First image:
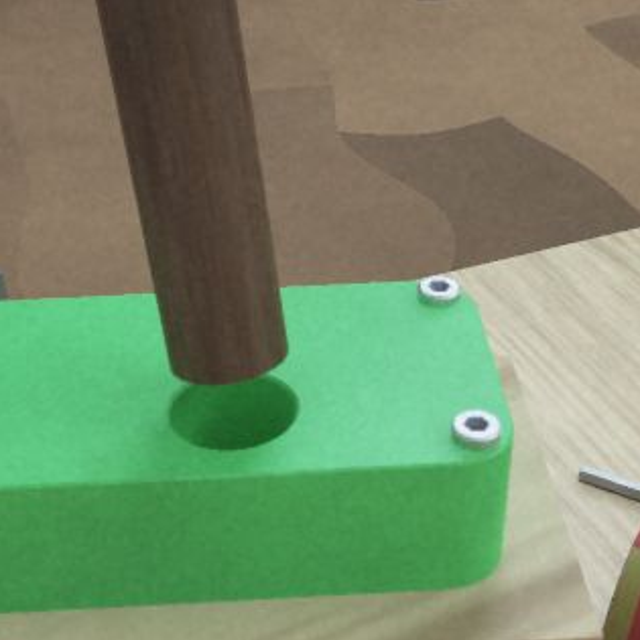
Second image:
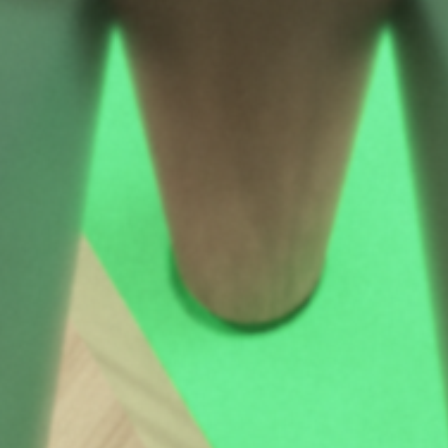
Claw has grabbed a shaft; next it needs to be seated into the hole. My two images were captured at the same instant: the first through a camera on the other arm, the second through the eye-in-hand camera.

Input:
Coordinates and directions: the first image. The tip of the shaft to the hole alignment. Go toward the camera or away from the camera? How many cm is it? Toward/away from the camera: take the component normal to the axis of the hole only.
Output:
toward, 0.13 cm

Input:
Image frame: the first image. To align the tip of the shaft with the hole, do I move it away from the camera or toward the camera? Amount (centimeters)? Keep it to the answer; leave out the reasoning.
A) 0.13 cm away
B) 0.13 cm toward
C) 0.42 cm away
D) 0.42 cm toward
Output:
B

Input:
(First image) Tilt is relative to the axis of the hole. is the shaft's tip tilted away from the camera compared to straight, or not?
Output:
no

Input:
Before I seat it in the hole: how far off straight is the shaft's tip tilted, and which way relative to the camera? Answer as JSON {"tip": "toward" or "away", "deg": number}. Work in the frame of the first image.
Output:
{"tip": "toward", "deg": 9}

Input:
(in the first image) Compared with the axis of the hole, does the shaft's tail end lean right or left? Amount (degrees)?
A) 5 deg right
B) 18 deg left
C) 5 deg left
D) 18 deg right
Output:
C

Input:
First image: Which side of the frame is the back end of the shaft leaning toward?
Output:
Left

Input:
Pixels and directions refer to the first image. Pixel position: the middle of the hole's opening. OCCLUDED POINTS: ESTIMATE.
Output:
(232, 408)

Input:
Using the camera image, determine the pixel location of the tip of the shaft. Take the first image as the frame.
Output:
(229, 357)

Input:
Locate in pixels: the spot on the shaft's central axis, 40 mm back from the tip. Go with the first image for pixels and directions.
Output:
(175, 54)

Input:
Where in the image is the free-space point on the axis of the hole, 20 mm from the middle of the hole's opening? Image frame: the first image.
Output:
(223, 281)

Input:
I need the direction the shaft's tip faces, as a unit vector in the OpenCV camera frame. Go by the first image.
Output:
[0.13, 0.88, 0.47]

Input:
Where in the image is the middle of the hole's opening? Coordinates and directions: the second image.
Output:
(245, 254)

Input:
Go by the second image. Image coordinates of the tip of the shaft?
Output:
(250, 244)

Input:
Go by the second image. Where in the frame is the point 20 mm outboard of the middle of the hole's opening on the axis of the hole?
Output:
(228, 244)

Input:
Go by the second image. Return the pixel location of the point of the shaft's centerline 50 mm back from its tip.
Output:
(250, 79)

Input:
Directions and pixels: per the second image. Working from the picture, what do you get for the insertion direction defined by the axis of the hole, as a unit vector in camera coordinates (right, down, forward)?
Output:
[0.09, 0.25, 0.96]

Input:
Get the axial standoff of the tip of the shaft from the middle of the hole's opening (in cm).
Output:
0.75 cm

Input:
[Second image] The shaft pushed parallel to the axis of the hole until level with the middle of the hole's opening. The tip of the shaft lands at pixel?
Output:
(255, 248)

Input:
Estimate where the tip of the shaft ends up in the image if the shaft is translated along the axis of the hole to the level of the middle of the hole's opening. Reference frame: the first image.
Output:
(232, 402)

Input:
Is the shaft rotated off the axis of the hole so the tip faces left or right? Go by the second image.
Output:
left

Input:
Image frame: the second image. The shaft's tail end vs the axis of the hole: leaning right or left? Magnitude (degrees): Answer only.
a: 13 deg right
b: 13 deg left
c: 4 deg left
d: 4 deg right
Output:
d
